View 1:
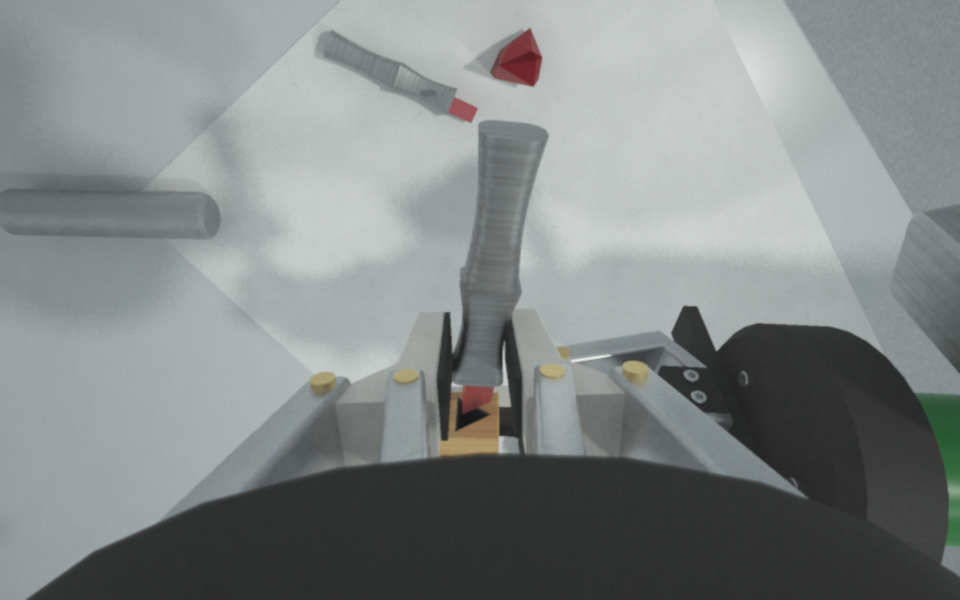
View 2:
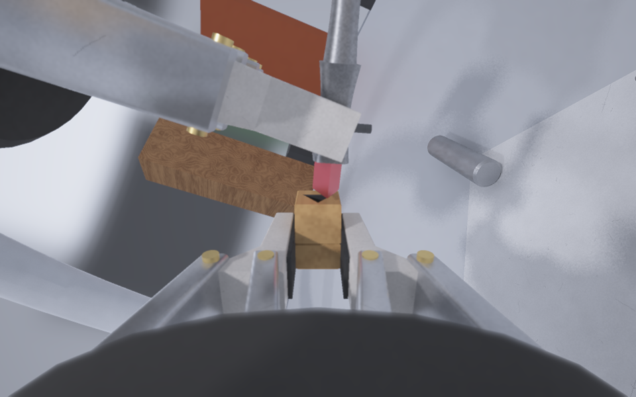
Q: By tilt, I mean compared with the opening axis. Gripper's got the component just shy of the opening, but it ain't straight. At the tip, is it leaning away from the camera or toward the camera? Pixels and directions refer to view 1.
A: Toward
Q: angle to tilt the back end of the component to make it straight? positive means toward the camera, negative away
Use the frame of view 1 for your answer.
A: +4.2°
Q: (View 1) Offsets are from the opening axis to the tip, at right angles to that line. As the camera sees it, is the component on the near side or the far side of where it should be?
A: the far side
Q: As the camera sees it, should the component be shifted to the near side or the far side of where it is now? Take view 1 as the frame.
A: the near side
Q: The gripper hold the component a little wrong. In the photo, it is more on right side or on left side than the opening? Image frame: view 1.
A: Right side
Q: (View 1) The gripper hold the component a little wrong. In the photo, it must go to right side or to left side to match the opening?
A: Left side
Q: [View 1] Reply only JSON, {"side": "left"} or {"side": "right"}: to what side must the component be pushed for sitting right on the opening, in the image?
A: {"side": "left"}
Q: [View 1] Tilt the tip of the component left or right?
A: Right
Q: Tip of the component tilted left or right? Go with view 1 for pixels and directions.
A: Left
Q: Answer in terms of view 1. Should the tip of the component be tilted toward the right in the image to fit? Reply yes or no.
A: yes
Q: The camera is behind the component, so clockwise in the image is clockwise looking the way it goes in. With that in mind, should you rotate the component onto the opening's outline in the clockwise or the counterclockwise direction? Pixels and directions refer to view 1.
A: Rotate it in the clockwise direction.
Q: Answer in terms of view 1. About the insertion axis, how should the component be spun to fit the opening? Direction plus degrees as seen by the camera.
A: CW 3.1°
